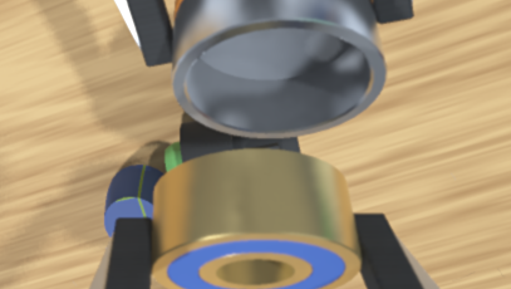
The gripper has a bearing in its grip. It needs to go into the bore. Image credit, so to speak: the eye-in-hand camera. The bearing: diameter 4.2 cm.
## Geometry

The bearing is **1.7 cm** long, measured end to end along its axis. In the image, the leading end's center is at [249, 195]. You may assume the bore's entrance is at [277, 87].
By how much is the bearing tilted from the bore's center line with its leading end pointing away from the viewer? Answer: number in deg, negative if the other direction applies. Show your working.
If it were straight, the bearing would be seen about 66° from end-on
It's seen about 66° from end-on
Its rear end leans 66 - 66 = 0°
=> 0
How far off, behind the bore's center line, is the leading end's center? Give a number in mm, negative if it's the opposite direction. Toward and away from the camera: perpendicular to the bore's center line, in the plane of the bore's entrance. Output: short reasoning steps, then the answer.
Leading end at [249, 195], bore at [277, 87]
Gap along the axis ≈ 23.3 mm
Pushed straight in, it lands at [245, 105]
Its miss has a component of 16.0 px away from the viewer
Scale that way ≈ 2.29 px/mm
Offset = 16.0 / 2.29 = 7.0 mm
=> 7.0
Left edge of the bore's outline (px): [187, 92]
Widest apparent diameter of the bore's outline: 185 px
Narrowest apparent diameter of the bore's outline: 102 px
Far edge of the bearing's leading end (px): [253, 232]
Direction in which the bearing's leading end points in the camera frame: [0.01, -0.78, 0.63]
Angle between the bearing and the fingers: 31°
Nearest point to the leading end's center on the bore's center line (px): [285, 180]
